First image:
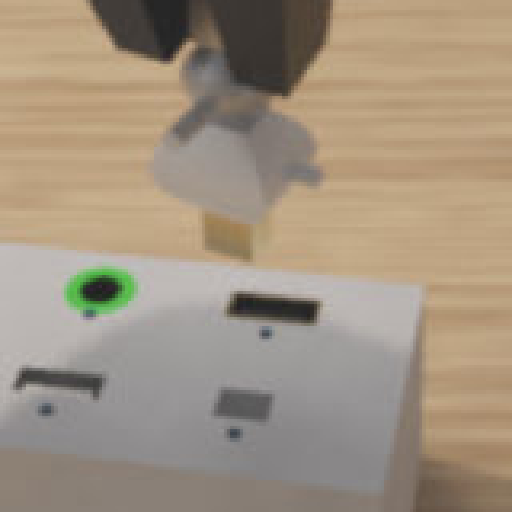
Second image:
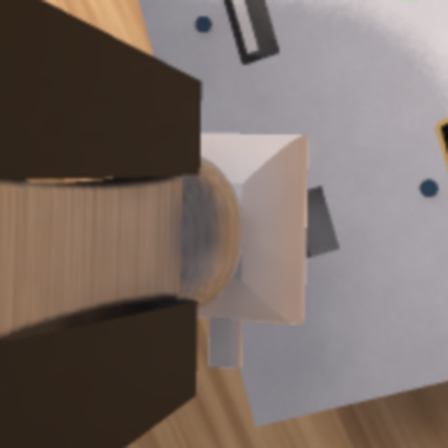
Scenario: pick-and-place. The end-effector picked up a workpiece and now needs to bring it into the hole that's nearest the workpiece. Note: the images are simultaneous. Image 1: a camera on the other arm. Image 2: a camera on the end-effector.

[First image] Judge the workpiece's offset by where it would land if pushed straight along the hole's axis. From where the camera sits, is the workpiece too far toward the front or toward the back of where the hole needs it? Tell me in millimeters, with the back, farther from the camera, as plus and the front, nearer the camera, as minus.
+3.4 mm
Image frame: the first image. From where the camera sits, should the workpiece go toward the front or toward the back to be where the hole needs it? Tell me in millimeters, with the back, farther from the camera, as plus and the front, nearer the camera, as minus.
-3.4 mm
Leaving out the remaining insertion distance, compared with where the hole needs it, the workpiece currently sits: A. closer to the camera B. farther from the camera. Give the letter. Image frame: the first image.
B
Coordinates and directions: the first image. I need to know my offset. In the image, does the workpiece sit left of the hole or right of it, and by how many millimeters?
Right of it, 0.8 mm
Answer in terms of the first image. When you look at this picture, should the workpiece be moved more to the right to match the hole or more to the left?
left
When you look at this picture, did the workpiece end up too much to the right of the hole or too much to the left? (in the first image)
right
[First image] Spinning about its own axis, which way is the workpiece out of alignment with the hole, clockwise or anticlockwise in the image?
It's out clockwise.
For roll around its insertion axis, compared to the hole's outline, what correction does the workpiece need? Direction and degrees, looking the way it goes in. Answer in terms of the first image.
Counterclockwise 18°
